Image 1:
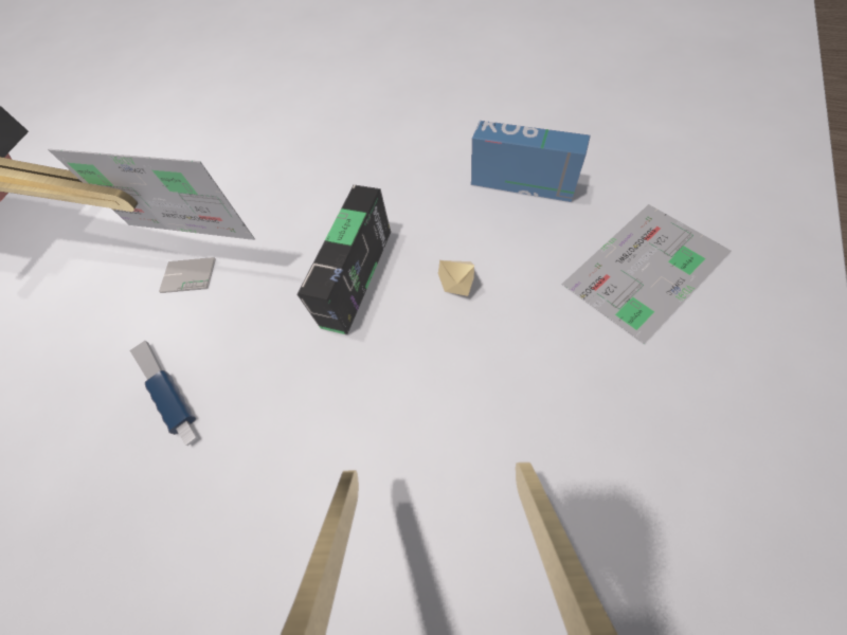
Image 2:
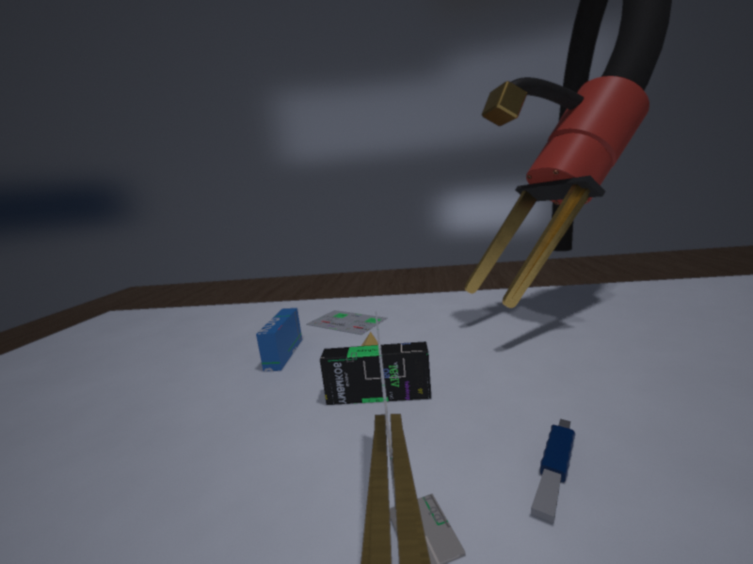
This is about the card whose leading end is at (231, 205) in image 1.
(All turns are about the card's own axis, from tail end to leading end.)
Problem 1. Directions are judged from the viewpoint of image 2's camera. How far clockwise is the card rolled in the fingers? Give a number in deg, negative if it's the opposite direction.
-2
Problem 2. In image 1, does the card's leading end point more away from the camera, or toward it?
Toward
